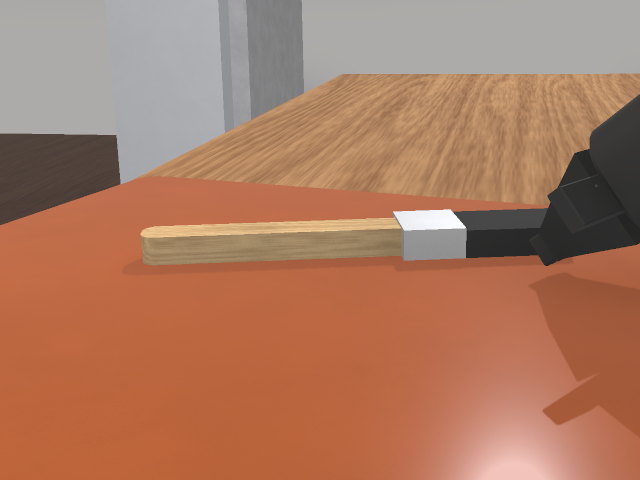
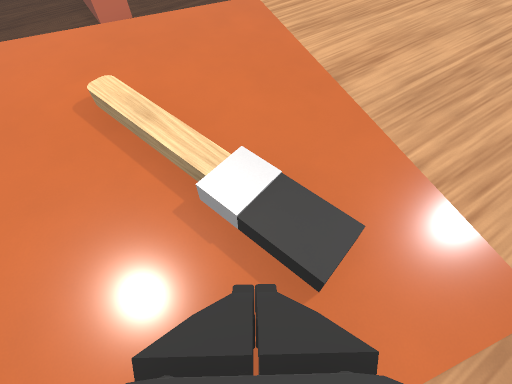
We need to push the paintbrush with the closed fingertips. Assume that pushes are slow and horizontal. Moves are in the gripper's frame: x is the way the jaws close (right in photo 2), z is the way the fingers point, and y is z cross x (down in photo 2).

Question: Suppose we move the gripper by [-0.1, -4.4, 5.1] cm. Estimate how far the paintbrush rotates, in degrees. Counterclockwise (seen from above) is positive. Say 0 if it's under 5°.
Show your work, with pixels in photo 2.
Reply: The push goes from [254, 298] to [249, 162].
In photo 2, it goes mostly up.
The center of mass is at [211, 165].
The push's line passes right of the center of mass.
Pushing up, right of the center of mass, turns it counterclockwise.
Answer: 20

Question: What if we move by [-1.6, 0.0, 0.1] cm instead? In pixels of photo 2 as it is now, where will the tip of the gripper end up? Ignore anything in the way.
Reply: [213, 297]
